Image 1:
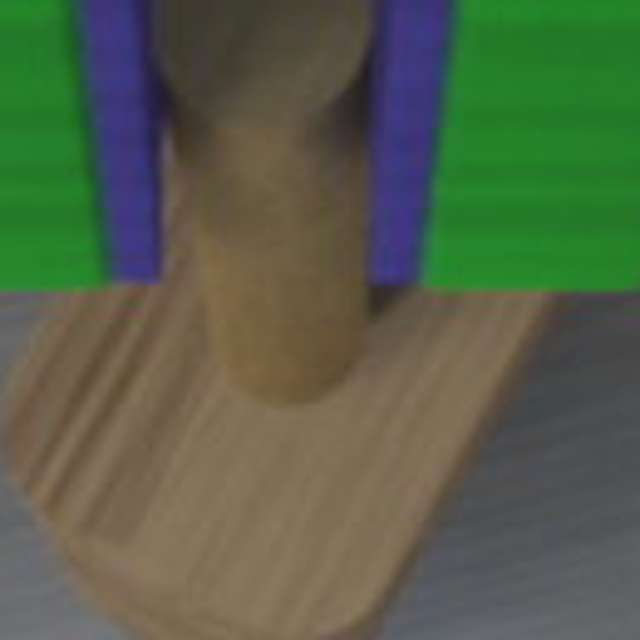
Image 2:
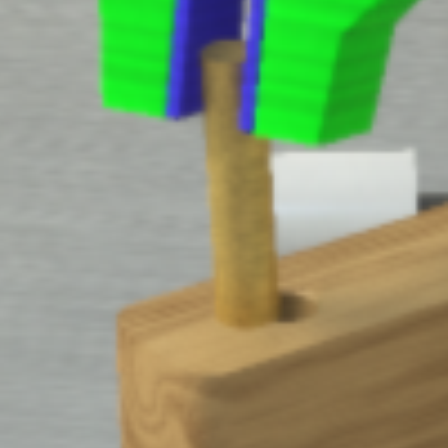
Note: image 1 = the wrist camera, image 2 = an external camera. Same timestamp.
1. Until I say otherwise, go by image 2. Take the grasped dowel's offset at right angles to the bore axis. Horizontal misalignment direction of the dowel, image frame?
left

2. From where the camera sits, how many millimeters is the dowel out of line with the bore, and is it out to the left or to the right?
5 mm, to the left

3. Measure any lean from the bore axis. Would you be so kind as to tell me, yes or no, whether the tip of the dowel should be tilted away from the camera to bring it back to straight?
Yes

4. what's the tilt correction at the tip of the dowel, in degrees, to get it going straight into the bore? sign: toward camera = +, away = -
-2°

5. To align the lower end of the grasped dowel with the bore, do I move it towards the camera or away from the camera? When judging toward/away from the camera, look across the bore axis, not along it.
Away

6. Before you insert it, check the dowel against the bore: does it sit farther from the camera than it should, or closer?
Closer

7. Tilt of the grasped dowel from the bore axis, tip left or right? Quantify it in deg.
Right, 2 degrees

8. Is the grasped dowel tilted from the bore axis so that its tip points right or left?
Right
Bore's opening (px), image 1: (336, 238)
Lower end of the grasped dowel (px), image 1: (289, 330)
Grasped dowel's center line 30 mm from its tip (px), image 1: (267, 97)
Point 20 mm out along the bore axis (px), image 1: (351, 86)
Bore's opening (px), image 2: (283, 305)
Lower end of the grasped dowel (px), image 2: (248, 315)
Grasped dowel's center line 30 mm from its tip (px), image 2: (235, 103)
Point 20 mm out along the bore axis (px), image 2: (280, 167)
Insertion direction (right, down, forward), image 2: [0.03, 0.92, 0.38]
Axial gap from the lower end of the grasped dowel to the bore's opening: 0 mm
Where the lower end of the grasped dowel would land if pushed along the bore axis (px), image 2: (248, 317)
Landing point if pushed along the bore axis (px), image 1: (289, 332)

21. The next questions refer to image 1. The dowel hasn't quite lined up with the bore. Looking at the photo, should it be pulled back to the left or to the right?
It should be pulled back to the right.

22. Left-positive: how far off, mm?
2 mm
